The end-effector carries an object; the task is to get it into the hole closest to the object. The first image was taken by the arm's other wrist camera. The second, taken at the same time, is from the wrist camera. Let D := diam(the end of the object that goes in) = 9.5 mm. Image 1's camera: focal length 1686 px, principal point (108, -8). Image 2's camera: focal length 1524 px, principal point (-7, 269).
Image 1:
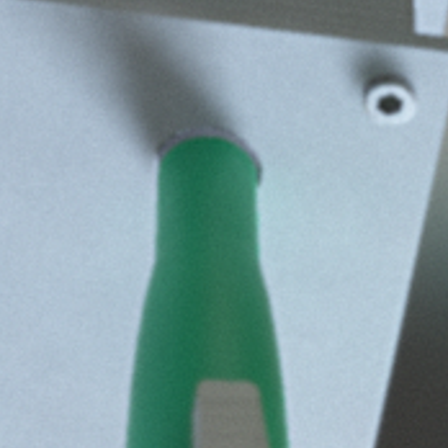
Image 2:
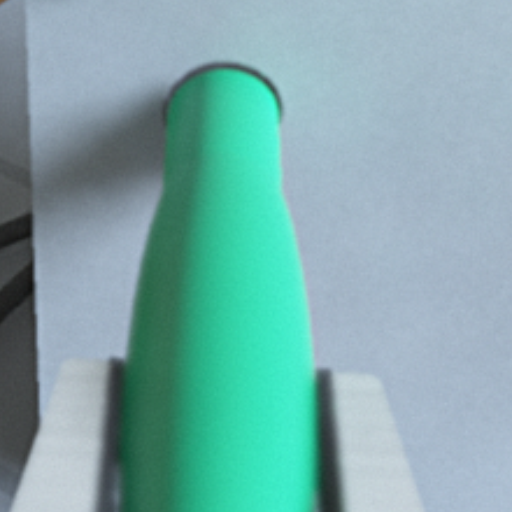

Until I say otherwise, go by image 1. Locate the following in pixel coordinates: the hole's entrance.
(207, 169)

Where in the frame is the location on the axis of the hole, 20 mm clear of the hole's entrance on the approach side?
(189, 314)

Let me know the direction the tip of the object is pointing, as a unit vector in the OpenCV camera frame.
[0.05, -0.54, 0.84]

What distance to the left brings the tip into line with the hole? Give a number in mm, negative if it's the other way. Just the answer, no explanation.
0.0

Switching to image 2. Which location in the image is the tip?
(222, 115)

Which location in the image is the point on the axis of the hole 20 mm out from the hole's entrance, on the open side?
(220, 260)

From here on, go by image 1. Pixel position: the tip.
(206, 173)

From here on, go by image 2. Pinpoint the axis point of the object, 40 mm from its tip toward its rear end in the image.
(217, 423)

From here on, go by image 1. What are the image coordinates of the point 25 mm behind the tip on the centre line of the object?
(207, 361)

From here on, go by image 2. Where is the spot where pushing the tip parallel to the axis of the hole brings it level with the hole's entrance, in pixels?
(222, 112)

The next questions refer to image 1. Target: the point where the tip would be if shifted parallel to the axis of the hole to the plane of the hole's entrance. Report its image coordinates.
(207, 170)

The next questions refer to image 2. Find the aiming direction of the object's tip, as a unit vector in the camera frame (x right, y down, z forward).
[0.13, -0.60, 0.79]

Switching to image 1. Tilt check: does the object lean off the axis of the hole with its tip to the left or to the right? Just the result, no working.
left

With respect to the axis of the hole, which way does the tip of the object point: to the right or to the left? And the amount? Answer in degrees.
left, 5 degrees

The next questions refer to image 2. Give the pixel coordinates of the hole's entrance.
(222, 111)

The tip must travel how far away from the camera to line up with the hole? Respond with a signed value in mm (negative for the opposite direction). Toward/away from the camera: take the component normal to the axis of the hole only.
0.0
